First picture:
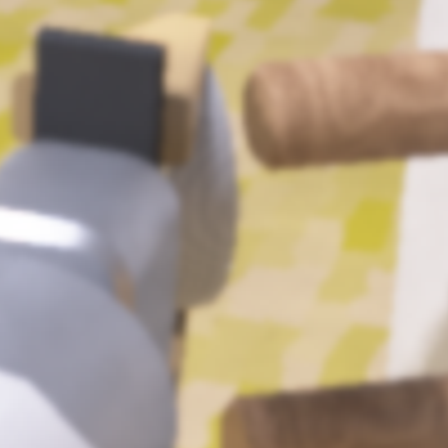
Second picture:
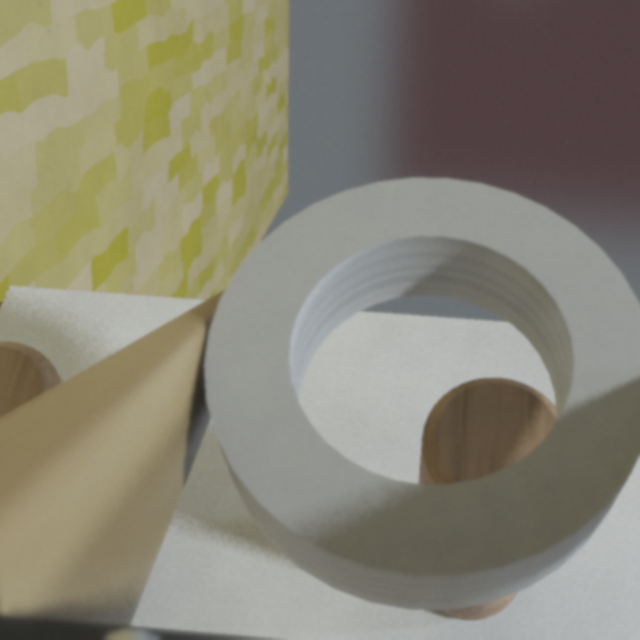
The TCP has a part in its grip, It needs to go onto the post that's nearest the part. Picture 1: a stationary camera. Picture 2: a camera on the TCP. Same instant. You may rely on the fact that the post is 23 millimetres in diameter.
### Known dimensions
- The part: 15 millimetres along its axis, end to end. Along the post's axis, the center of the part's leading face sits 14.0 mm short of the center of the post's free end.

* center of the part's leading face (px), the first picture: (193, 174)
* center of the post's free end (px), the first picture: (257, 117)
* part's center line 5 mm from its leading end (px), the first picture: (170, 176)
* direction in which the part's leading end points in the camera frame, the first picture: [0.95, -0.07, 0.29]
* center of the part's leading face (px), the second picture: (428, 402)
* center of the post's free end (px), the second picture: (498, 438)
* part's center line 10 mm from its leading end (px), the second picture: (431, 367)
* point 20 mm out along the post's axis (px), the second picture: (513, 376)
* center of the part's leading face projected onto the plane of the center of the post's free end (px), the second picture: (424, 444)
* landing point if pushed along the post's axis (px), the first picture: (256, 169)

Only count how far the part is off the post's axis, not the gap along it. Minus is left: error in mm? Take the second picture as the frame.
-10.7 mm

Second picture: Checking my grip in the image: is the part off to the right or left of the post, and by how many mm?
Left, 10.7 mm

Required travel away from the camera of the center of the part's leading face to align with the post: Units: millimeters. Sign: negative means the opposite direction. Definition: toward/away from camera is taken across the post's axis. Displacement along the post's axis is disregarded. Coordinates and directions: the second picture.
3.0

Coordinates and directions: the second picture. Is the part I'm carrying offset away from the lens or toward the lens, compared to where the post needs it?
It's offset toward the lens.

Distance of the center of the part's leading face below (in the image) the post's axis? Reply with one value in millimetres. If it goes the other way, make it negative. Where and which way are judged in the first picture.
10.7

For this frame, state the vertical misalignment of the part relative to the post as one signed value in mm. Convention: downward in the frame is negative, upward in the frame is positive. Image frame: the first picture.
-10.7 mm

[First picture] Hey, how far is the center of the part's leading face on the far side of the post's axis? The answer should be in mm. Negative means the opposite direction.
2.8
